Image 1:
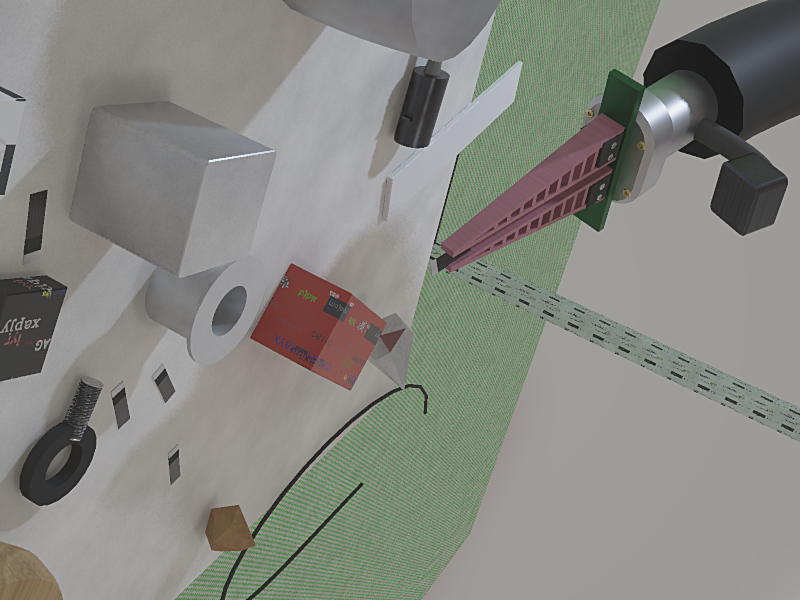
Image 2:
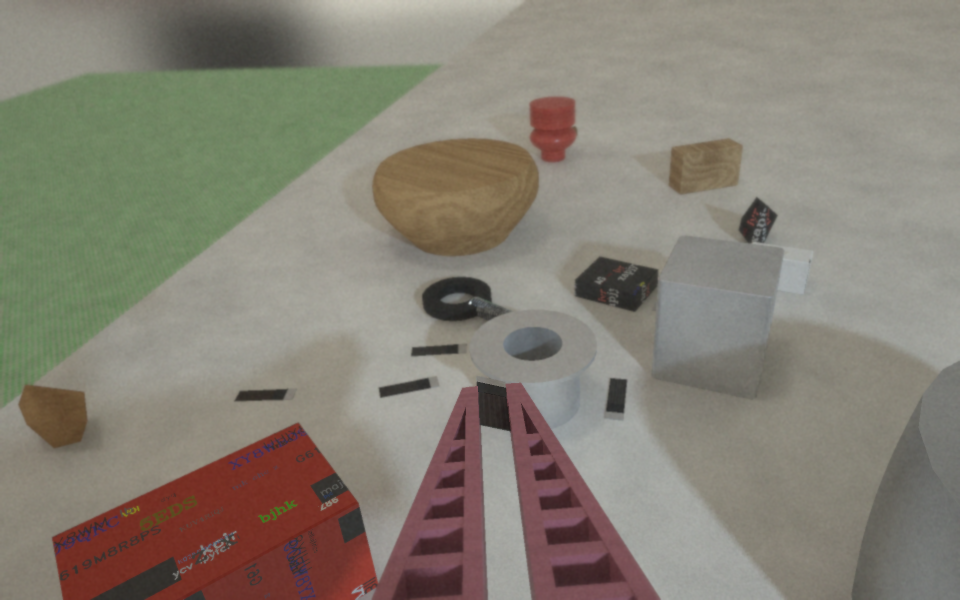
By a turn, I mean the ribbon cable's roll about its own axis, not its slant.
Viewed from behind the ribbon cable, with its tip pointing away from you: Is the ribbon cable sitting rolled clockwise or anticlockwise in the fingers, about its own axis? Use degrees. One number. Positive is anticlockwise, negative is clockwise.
-18
